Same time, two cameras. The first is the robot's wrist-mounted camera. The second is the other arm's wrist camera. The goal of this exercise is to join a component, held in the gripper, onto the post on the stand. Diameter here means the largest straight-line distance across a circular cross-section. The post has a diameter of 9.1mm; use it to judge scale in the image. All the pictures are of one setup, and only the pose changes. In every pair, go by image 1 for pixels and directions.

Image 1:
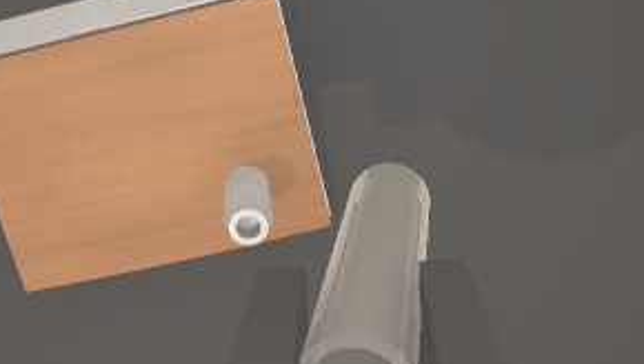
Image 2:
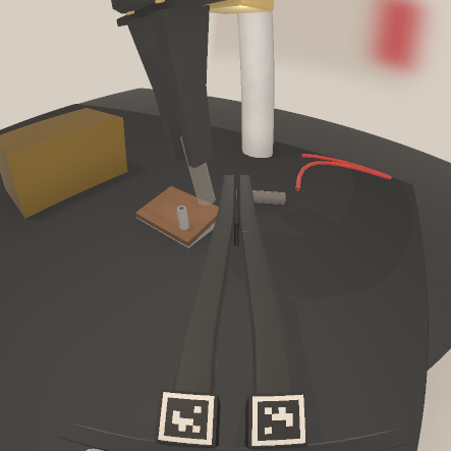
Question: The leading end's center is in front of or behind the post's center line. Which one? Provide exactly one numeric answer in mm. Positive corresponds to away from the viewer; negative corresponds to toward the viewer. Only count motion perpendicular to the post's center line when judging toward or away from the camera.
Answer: -5.1
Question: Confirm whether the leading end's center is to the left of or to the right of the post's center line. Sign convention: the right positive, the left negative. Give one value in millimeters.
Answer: +24.3
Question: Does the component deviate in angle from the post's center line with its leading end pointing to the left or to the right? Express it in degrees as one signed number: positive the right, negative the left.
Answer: +14

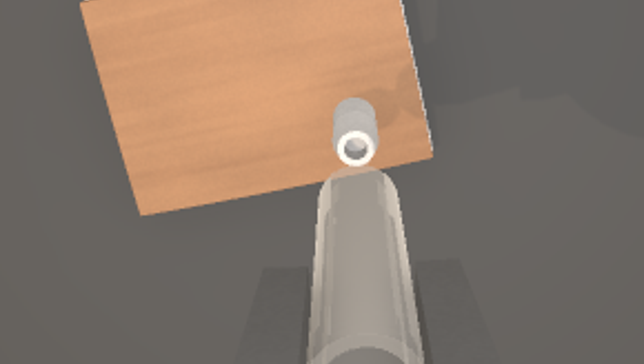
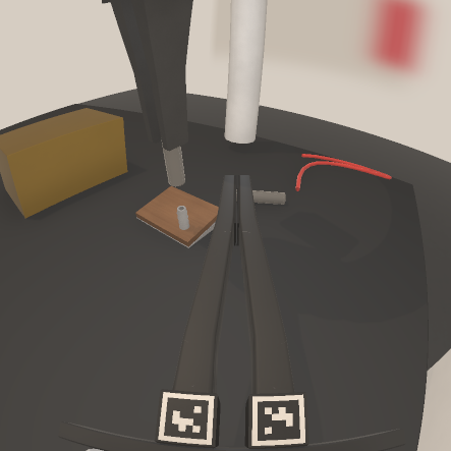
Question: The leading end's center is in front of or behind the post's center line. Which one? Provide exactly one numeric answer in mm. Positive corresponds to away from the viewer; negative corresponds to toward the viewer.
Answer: 0.0
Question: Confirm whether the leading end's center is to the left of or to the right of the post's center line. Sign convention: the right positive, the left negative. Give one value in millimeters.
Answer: 0.0
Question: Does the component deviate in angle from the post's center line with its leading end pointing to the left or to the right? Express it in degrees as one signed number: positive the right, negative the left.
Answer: 0
